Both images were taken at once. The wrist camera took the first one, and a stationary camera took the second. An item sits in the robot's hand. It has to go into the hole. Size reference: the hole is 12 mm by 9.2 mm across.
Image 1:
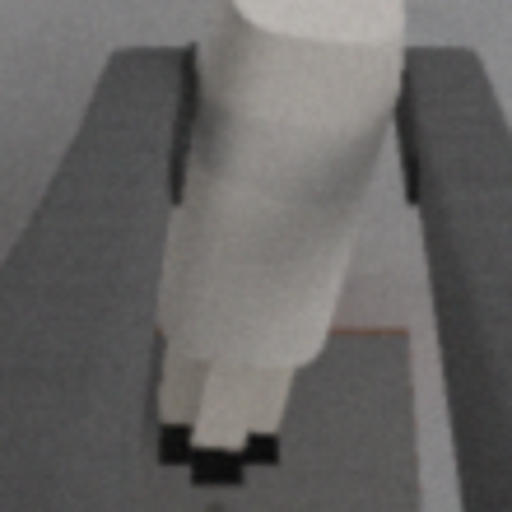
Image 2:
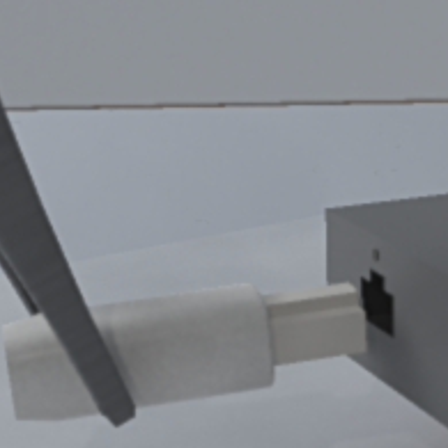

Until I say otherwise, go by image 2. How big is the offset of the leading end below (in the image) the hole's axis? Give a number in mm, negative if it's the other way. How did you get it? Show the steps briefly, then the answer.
Leading end at [357, 319], hole at [377, 306]
Gap along the axis ≈ 3.5 mm
Pushed straight in, it lands at [377, 316]
Its miss has a component of 9.8 px down in the image
Scale that way ≈ 6.35 px/mm
Offset = 9.8 / 6.35 = 1.5 mm
Answer: 1.5
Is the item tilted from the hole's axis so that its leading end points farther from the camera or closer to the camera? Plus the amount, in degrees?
11 deg closer
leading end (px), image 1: [218, 401]
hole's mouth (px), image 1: [218, 434]
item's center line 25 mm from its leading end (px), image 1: [259, 233]
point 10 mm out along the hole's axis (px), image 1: [215, 378]
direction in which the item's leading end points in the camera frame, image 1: [-0.16, 0.77, 0.61]
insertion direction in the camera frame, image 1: [0.02, 0.74, 0.67]
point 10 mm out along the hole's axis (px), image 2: [318, 315]
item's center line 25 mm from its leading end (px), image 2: [199, 344]
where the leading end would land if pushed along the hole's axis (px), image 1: [219, 420]
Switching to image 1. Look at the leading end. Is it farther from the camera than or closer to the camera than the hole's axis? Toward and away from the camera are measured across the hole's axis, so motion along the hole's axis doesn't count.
farther
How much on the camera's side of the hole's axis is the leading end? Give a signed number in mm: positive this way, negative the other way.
-1.6
